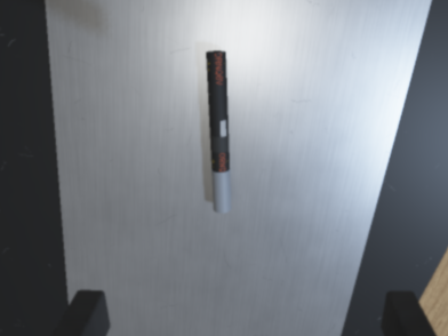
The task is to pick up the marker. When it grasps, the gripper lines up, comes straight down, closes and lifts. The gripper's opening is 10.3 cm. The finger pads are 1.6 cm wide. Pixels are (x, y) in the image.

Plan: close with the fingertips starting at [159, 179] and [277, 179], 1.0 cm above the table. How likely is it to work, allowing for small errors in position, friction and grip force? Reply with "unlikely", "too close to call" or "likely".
too close to call
